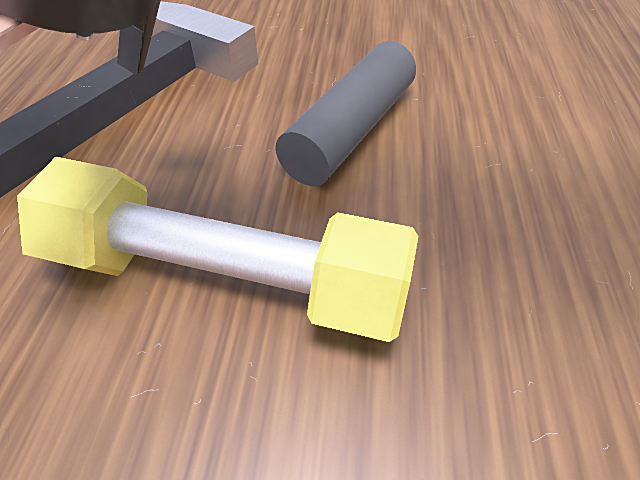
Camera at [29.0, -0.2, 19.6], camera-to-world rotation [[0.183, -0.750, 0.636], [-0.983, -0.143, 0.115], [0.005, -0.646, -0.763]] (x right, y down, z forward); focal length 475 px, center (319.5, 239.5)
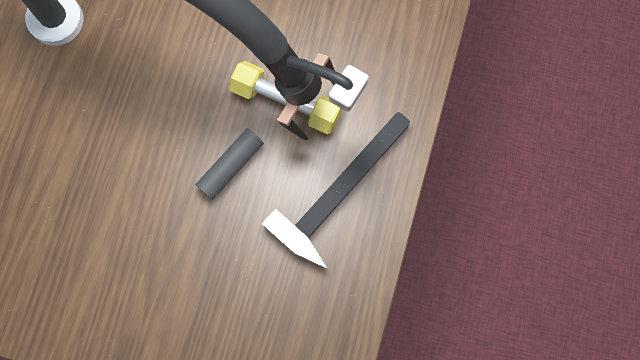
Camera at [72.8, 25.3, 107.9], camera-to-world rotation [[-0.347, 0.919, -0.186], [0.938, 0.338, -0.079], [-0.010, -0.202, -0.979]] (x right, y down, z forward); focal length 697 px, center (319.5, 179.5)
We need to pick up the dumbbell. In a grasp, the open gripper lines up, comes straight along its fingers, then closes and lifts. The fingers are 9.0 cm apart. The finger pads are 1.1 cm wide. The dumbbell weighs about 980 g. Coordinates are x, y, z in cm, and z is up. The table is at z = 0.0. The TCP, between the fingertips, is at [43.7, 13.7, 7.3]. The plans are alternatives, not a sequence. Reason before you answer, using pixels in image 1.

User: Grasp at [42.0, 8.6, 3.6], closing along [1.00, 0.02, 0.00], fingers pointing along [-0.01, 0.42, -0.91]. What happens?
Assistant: Open fingertips: [138, 310] and [211, 162]
Their height above the table: 3.6 cm
Way in: clear.
The fingers overlap it by 0.3 cm from their tips.
They meet a corner or a slope.
That's too steep for friction to hold.
Answer: It slips out of the fingers as they lift.

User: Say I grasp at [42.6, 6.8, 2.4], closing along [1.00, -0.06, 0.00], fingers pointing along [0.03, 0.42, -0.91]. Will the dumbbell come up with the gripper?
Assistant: Open fingertips: [187, 318] and [257, 177]
Their height above the table: 2.4 cm
Way in: clear.
The fingers overlap it by 1.6 cm from their tips.
Width at the pads: 2.3 cm
Once gripped, the pads press on it head-on.
Weight: about 980 g
Center of mass: [218, 247]
The pads can hold that.
Answer: Yes.
